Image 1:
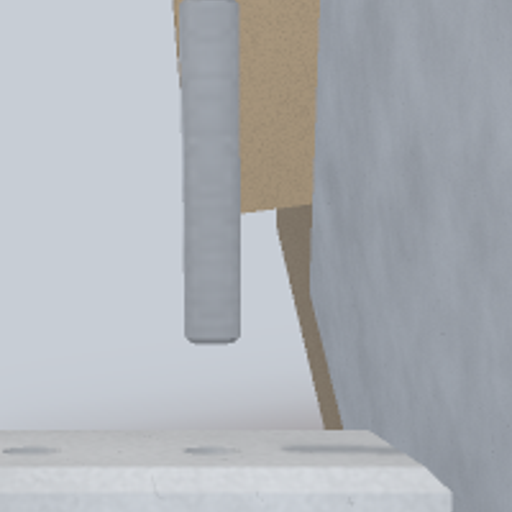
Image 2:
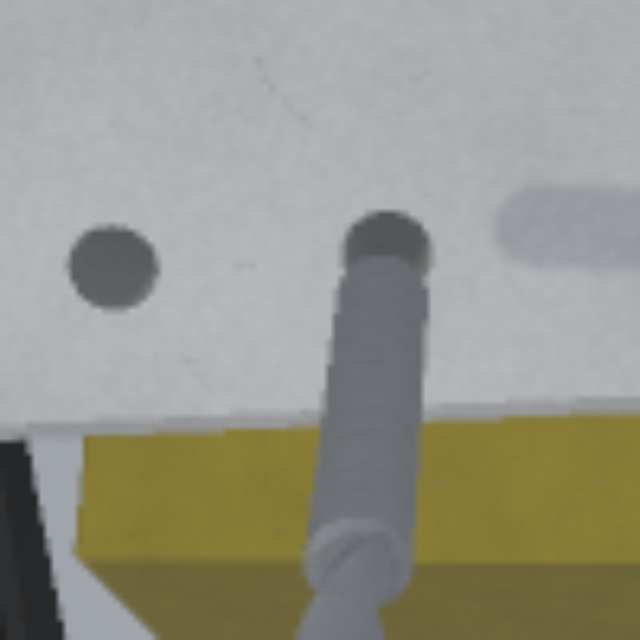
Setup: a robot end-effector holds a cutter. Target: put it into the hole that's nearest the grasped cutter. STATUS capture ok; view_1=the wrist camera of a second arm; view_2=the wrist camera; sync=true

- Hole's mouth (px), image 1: [212, 450]
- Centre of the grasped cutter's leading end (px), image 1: [213, 341]
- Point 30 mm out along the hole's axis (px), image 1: [213, 131]
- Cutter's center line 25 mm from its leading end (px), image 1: [209, 70]
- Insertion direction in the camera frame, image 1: [0.00, 0.99, 0.14]
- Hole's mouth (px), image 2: [387, 254]
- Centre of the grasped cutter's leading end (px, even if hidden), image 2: [383, 292]
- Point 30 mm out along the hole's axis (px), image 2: [373, 449]
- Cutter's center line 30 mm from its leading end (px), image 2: [358, 557]
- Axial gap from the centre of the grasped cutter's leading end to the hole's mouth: 10 mm
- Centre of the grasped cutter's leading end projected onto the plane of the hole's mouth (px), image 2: [387, 232]
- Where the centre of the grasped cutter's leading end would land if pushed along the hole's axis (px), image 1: [212, 448]
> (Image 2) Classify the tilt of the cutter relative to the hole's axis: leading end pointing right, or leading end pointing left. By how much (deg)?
Right, 1 degree
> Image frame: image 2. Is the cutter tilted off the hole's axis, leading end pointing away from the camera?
No
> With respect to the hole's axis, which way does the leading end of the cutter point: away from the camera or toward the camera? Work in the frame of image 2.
Toward
